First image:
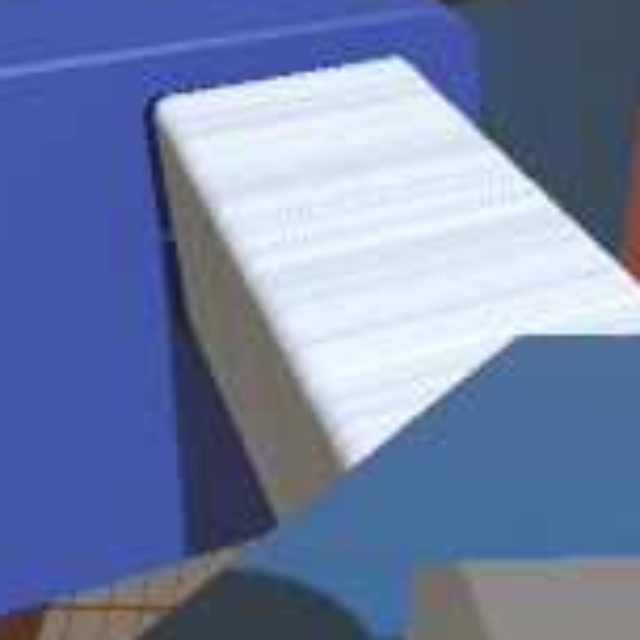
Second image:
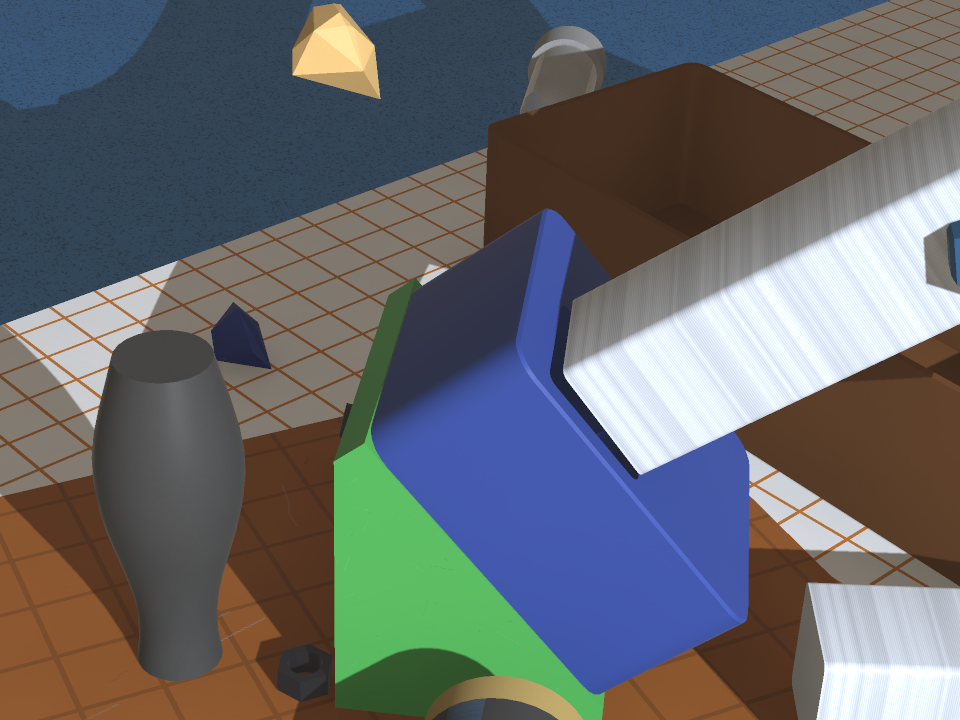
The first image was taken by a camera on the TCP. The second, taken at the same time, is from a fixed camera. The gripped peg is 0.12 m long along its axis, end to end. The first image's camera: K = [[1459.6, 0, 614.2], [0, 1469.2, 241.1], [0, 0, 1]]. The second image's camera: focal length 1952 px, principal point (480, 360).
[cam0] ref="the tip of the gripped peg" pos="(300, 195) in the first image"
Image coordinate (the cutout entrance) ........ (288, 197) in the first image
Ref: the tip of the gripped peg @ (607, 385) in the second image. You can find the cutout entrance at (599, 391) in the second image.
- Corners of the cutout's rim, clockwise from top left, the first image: (140, 97), (402, 55), (414, 283), (174, 339)
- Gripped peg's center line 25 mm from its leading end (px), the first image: (354, 274)
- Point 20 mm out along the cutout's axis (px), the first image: (337, 259)
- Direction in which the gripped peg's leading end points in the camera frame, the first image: [-0.43, -0.40, 0.81]
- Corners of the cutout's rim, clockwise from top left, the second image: (561, 301), (645, 403), (637, 484), (548, 377)
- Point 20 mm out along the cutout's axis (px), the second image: (669, 350)
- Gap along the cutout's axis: 3.1 mm
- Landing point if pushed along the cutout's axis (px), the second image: (596, 391)
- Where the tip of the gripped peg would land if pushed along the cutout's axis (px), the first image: (292, 186)
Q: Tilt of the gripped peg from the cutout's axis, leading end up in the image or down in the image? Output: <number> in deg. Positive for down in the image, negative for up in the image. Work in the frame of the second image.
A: -3
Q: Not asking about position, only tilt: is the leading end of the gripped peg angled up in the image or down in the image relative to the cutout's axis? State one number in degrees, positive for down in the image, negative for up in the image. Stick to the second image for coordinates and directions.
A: -3
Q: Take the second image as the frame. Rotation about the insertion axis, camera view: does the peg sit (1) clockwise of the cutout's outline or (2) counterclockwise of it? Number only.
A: 2
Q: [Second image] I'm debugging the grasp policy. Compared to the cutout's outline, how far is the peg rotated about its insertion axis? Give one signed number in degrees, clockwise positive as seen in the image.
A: -2°
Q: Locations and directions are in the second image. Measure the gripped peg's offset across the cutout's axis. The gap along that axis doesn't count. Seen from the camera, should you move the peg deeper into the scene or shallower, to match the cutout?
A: Deeper
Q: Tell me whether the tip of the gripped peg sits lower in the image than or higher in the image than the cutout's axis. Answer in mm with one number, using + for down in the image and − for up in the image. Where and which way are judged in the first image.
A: -1.4
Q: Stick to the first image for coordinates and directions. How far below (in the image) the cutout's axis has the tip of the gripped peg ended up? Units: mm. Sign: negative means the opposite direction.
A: -1.4
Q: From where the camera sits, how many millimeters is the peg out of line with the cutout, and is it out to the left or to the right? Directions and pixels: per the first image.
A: 0.8 mm, to the right
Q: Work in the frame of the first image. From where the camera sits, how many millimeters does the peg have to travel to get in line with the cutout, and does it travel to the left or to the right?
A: 0.8 mm, to the left
